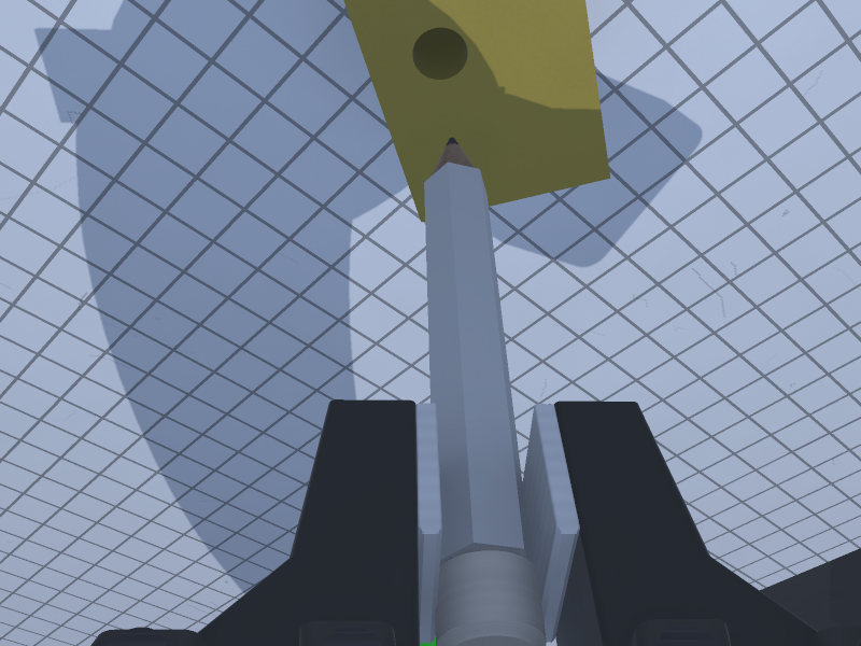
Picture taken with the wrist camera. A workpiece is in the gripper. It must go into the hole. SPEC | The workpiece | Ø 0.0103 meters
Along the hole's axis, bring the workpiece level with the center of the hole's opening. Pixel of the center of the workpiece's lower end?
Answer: (445, 51)
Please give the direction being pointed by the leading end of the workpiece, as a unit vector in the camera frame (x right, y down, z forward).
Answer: [-0.02, -0.70, 0.72]
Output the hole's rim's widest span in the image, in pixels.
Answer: 55 px
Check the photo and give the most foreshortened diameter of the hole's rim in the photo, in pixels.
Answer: 52 px
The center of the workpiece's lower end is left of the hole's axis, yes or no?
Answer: no
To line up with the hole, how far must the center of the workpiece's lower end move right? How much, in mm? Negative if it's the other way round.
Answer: -1
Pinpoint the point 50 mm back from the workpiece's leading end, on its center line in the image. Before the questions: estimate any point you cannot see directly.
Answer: (468, 352)
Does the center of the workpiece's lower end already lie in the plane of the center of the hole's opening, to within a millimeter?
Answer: no
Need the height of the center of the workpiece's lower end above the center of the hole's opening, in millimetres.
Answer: 32 mm
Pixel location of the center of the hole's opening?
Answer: (440, 54)
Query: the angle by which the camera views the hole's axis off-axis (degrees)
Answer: 26.1°
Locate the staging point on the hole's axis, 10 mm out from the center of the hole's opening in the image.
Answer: (441, 78)
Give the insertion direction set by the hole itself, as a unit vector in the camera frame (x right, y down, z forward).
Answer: [-0.02, -0.70, 0.72]
